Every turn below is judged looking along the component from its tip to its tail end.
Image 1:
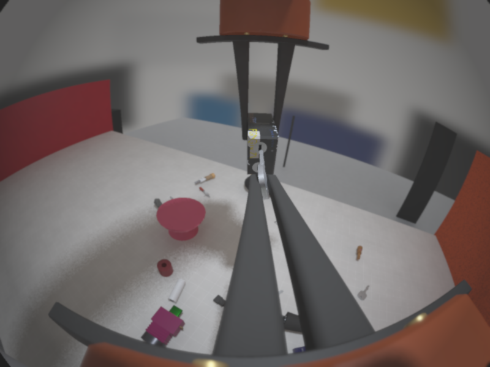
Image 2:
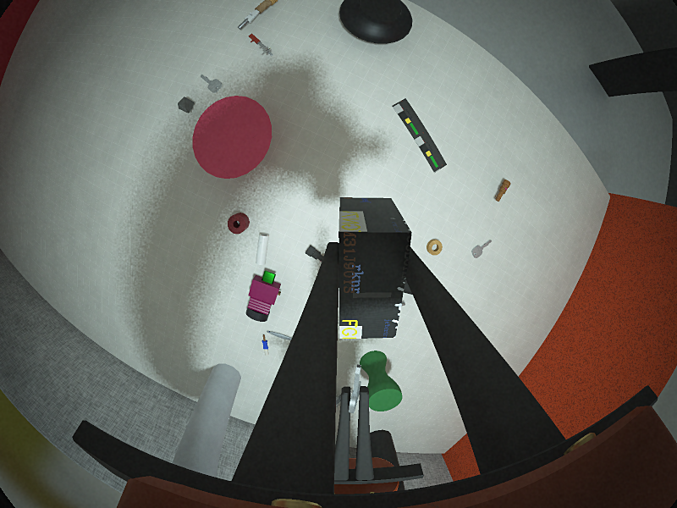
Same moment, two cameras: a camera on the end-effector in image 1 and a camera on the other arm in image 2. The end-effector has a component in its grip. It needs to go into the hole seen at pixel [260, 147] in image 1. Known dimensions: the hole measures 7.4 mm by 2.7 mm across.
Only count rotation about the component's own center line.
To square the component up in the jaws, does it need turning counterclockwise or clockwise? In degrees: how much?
15° counterclockwise

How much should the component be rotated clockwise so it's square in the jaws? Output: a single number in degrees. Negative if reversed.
-15
